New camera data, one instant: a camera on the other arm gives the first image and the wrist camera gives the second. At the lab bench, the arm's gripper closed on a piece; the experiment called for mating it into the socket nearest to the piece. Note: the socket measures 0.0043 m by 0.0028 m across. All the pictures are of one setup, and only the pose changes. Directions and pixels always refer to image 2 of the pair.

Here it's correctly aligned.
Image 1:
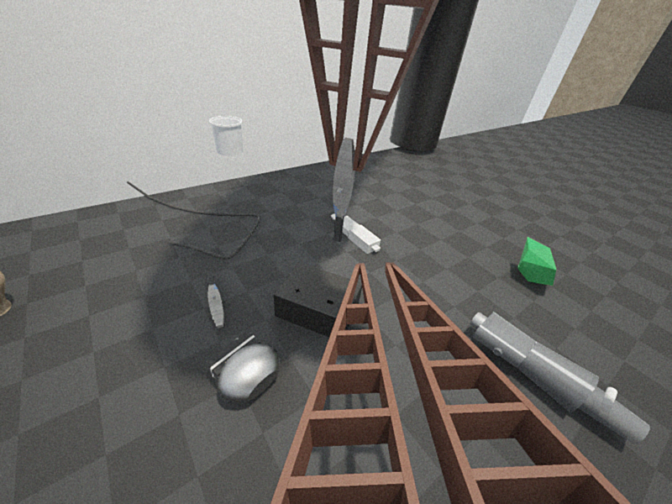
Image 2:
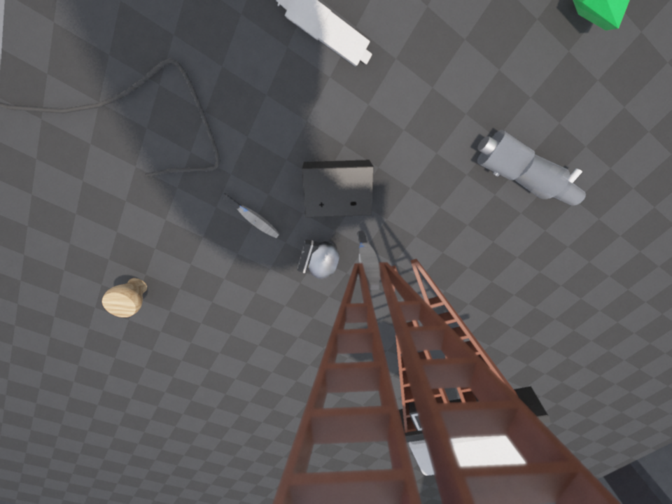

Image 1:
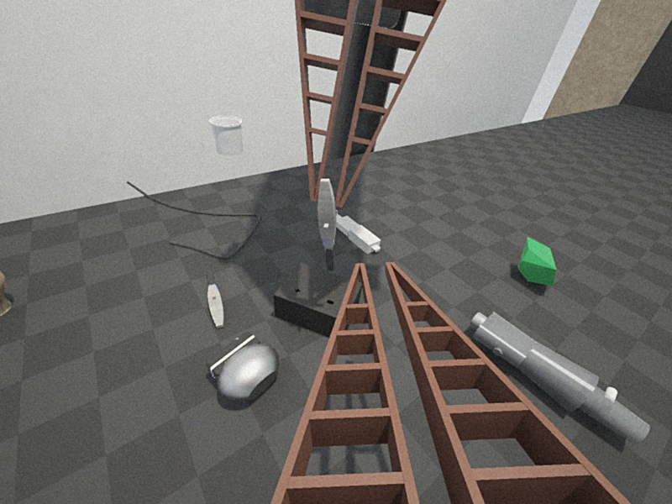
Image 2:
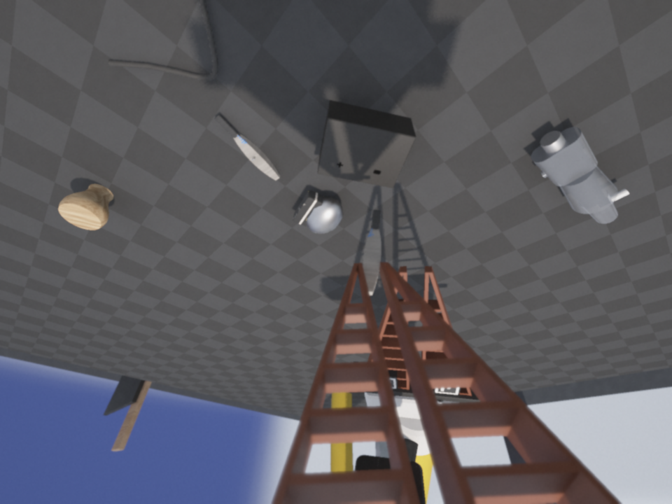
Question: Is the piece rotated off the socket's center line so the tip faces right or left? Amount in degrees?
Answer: Right, 7 deg

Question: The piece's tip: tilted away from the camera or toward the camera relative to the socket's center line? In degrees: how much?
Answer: Away, 2 deg

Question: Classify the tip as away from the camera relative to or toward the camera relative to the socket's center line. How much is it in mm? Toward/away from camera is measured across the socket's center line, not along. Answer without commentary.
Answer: Away, 3.1 mm

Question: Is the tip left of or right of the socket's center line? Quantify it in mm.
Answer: Left, 2.0 mm
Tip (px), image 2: (376, 211)
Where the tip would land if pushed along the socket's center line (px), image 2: (374, 177)
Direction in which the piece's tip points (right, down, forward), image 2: [0.17, -0.76, 0.63]
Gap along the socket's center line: 28.8 mm
